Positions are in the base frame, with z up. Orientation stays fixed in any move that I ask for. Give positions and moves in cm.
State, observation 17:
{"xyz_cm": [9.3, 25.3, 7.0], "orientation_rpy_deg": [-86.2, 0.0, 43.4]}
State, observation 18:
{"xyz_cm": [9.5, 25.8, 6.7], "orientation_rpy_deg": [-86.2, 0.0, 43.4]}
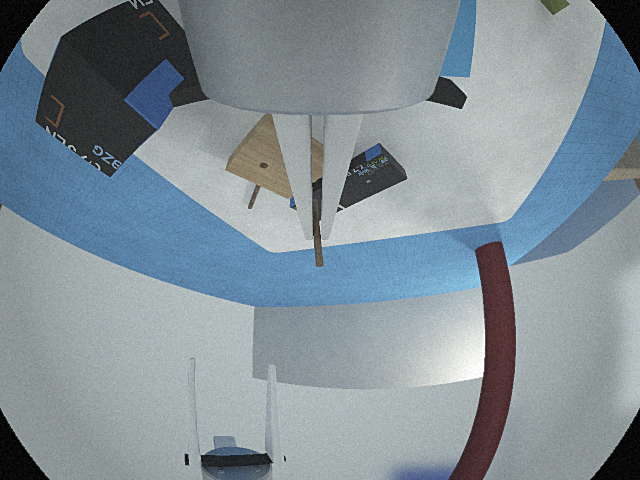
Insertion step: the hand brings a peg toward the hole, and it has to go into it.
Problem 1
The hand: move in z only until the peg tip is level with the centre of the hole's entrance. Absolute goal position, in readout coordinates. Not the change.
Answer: [9.5, 25.8, 4.0]
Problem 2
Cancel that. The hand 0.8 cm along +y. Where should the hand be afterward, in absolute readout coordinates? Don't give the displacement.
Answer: [9.5, 26.6, 6.7]
